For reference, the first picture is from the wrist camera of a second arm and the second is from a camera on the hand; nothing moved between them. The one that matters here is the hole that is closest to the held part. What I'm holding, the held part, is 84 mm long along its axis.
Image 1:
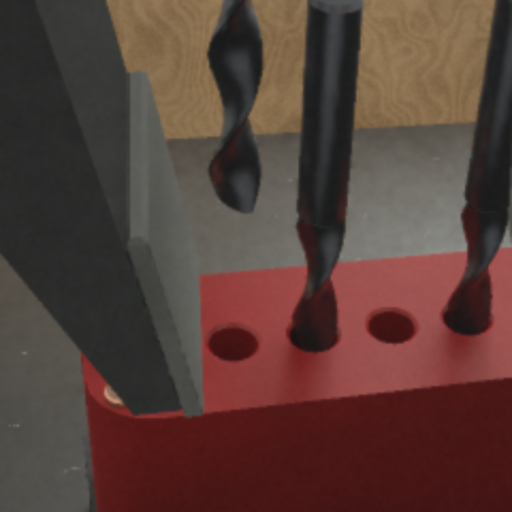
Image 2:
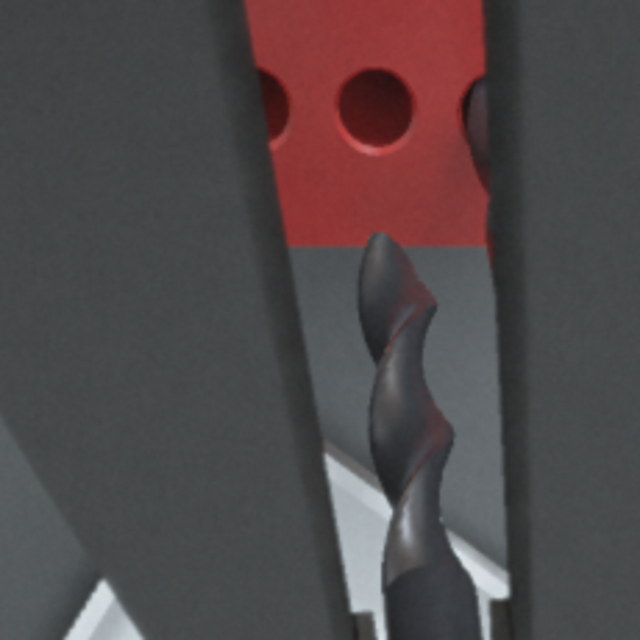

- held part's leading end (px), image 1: [234, 200]
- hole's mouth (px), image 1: [233, 341]
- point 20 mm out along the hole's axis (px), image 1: [233, 248]
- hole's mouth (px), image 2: [376, 111]
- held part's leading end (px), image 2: [393, 265]
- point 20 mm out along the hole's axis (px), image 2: [387, 213]
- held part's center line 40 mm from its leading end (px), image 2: [423, 542]
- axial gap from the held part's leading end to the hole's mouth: 29.2 mm
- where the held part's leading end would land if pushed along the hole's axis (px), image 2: [376, 111]
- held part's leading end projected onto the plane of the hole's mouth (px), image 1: [233, 341]
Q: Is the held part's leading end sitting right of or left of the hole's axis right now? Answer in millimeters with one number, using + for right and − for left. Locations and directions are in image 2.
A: 0.0
